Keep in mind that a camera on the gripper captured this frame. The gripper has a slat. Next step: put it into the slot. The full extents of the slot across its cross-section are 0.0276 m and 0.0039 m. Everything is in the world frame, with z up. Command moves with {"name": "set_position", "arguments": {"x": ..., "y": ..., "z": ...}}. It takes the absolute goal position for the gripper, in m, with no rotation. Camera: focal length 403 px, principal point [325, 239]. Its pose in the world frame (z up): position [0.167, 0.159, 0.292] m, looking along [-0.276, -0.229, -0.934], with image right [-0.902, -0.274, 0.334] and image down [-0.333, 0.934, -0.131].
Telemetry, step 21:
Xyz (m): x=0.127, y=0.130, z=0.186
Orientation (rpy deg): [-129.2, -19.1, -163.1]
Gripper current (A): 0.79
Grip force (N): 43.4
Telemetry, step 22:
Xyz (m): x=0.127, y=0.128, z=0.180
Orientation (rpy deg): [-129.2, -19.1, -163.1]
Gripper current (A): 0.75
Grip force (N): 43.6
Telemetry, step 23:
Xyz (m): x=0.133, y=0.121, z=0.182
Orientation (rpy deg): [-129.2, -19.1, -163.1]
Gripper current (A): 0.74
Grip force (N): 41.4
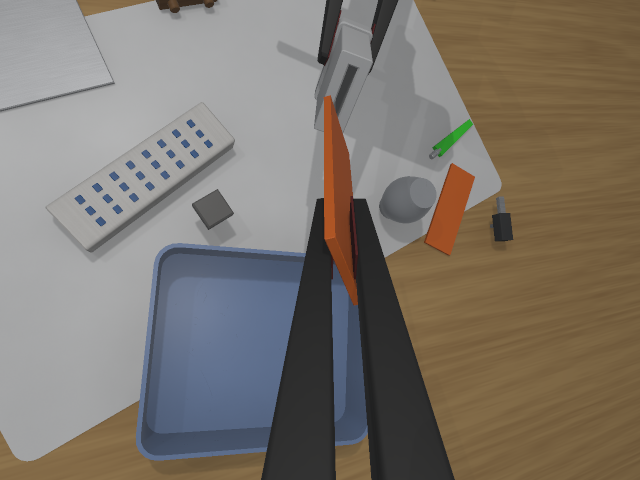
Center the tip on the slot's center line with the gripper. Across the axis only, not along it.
{"name": "set_position", "arguments": {"x": 0.132, "y": 0.120, "z": 0.183}}

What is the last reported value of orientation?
[-129.2, -19.1, -163.1]
